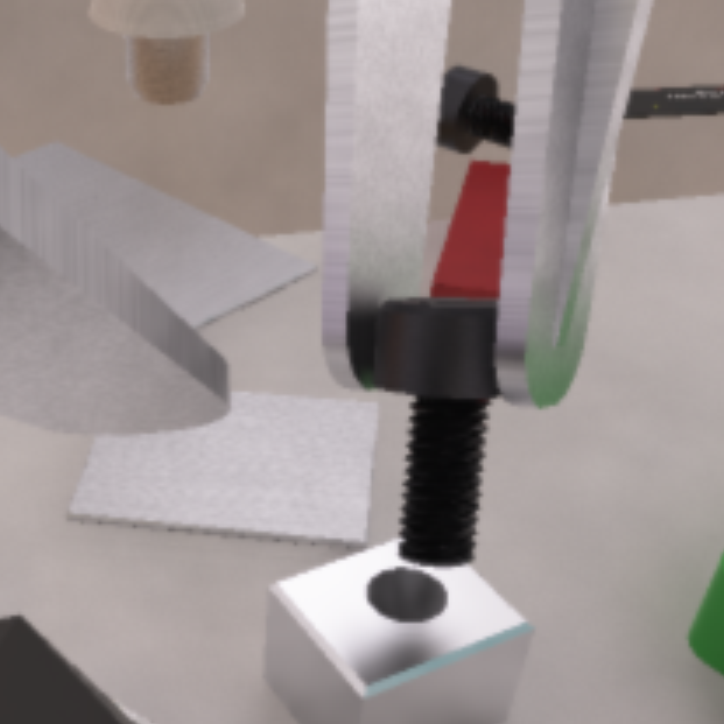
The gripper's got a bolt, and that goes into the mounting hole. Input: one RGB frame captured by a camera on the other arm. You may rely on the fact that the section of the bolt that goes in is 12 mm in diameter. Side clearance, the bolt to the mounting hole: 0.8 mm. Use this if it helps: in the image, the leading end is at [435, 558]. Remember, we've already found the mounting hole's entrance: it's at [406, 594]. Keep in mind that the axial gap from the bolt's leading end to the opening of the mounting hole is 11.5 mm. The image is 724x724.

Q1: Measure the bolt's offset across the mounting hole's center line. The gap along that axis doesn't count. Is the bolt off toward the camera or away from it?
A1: toward
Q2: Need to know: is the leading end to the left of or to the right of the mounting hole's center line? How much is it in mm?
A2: right, 3 mm
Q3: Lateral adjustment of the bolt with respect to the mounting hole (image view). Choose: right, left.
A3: Left
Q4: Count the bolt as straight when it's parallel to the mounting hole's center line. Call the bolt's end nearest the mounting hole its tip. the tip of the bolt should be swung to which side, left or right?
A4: left
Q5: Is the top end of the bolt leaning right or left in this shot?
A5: Left.
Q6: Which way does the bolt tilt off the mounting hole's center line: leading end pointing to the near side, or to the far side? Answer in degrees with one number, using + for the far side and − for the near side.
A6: -25
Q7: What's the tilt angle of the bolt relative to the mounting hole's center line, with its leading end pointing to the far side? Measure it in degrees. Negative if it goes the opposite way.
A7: -25
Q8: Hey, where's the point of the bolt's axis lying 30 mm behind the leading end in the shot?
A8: [454, 356]
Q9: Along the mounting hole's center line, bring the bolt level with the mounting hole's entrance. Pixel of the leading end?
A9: [424, 612]
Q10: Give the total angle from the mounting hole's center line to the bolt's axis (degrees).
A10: 26 degrees
